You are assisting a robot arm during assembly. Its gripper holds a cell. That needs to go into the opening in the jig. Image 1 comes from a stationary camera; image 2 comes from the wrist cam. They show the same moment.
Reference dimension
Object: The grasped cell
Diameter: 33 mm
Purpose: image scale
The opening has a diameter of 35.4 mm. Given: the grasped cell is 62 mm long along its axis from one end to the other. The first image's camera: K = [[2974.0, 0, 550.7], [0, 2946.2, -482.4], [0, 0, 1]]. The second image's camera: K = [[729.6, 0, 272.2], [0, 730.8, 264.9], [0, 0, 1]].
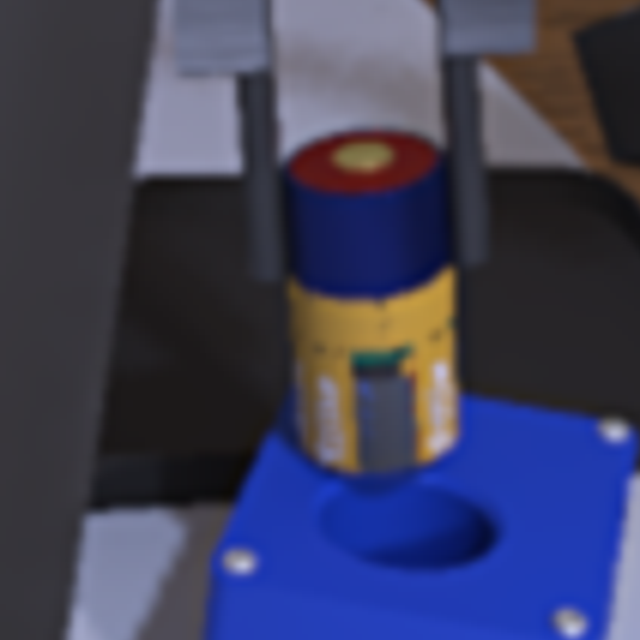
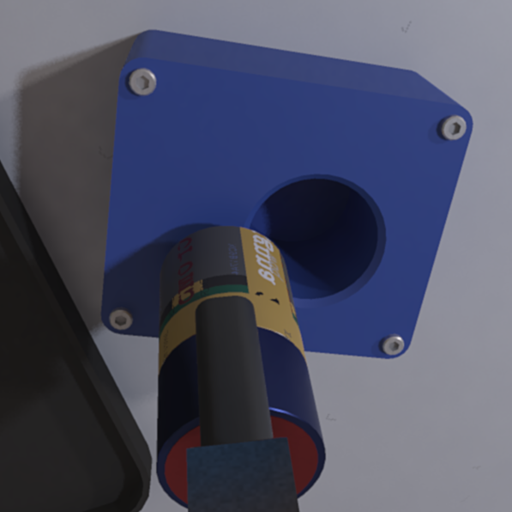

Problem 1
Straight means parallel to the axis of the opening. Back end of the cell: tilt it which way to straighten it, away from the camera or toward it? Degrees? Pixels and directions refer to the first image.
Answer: Away from the camera, 1.5°
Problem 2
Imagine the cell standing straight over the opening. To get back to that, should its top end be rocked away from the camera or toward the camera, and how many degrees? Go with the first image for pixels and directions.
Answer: Away from the camera, 1.5 degrees.
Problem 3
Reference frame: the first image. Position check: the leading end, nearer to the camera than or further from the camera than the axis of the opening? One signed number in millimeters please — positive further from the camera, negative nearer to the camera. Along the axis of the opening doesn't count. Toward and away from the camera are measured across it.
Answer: 24
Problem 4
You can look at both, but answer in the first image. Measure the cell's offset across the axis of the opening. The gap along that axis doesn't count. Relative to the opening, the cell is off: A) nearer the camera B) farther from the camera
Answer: B
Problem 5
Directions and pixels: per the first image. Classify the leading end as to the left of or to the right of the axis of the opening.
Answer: left
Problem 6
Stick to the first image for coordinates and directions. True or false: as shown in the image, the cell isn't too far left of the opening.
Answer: False
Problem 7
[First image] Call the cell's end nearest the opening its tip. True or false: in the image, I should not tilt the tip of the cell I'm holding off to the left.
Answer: False
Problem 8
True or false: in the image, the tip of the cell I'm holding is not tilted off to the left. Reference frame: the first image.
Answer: True
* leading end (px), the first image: (380, 431)
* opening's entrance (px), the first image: (408, 517)
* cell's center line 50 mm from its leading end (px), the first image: (366, 210)
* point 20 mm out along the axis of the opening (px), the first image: (419, 426)
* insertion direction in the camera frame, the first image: [-0.13, 0.97, 0.19]
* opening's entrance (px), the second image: (314, 244)
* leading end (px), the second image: (223, 278)
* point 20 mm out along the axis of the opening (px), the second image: (326, 278)
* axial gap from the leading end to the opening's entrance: 5 mm
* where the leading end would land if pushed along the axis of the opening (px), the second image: (223, 269)
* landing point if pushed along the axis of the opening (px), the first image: (378, 453)
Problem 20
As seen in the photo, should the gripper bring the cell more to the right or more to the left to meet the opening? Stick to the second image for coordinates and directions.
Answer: It should bring it more to the right.
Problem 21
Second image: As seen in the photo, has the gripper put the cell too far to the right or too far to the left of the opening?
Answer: It has put it too far to the left.
